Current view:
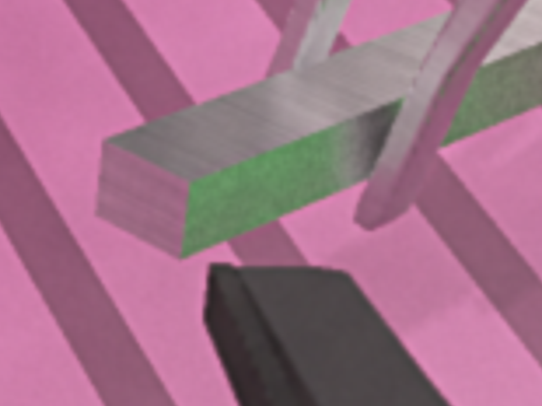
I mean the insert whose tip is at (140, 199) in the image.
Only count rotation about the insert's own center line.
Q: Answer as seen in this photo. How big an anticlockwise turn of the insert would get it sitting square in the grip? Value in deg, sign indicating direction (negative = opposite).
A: -14

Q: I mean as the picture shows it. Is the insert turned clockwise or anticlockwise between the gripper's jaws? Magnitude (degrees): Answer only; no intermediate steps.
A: 14° anticlockwise

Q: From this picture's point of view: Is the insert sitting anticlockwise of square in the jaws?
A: yes
